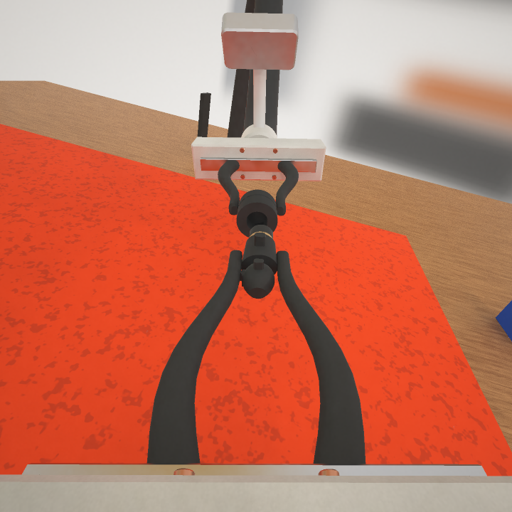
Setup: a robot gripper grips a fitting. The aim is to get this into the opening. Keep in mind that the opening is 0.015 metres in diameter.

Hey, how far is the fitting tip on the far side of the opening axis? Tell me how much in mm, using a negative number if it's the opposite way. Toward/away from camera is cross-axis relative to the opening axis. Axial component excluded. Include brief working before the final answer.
Leading end at (261, 233), opening at (257, 221)
Gap along the axis ≈ 20.3 mm
Pushed straight in, it lands at (261, 218)
Its miss has a component of 3.3 px nearer to the camera
Scale that way ≈ 1.3 px/mm
Offset = 3.3 / 1.3 = 2.5 mm
Final answer: -2.5

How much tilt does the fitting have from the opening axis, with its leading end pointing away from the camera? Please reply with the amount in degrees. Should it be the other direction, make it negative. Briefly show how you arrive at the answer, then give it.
Leading end at (261, 233)
30 mm back along its center line: (259, 268)
If it were straight, that would be at (261, 262)
The difference has a component of 6.9 px further from the camera
At about 1.47 px/mm, that's 6.9 / 1.47 = 4.7 mm
Its rear end leans asin(4.7 / 30) = 9° that way, so its leading end points nearer to the camera
Final answer: -9

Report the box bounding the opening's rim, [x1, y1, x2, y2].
[246, 211, 267, 230]

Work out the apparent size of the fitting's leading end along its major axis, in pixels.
22

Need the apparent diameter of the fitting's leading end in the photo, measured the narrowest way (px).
17

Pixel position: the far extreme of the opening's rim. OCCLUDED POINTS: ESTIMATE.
(256, 230)
